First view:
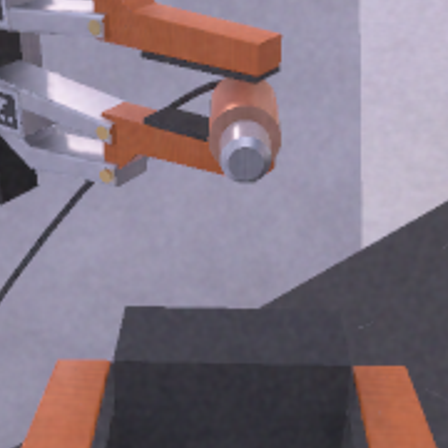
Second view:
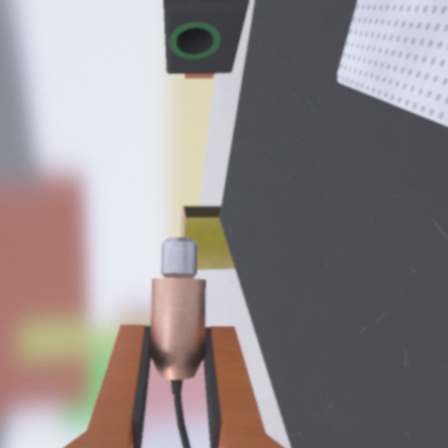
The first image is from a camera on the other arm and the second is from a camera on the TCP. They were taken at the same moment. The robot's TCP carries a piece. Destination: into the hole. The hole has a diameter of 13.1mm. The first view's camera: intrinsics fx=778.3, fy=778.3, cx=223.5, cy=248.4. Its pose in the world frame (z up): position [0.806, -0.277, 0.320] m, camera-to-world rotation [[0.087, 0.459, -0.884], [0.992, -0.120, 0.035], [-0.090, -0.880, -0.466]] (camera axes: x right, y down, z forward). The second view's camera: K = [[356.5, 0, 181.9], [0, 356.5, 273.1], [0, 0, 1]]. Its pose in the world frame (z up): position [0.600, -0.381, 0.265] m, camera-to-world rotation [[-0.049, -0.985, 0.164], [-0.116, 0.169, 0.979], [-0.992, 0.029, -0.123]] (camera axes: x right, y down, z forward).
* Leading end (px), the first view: [245, 163]
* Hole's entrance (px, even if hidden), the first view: [216, 354]
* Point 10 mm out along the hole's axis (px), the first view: [218, 320]
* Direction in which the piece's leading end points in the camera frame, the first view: [-0.01, 0.52, -0.85]
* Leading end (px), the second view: [179, 239]
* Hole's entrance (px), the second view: [194, 41]
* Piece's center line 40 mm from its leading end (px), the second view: [177, 356]
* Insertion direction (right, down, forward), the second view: [-0.02, -1.00, 0.06]
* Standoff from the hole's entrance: 67 mm
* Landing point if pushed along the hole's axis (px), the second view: [175, 52]
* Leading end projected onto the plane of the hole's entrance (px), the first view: [249, 321]
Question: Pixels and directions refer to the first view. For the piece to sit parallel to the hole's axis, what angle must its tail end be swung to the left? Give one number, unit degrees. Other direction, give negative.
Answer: 0
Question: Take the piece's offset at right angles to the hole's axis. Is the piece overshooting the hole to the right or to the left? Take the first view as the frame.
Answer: right
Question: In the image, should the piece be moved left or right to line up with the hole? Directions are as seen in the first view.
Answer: Left
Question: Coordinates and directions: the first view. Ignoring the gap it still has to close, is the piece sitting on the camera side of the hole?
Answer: Yes
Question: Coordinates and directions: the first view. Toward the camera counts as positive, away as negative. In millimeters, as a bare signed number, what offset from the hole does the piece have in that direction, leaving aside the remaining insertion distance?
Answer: 7
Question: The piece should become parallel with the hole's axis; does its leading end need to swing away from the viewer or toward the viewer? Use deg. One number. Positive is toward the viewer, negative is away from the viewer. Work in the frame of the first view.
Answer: +3
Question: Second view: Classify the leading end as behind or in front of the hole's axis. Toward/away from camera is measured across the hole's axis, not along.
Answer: Behind
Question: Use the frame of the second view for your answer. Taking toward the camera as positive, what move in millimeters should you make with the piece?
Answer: 5 mm
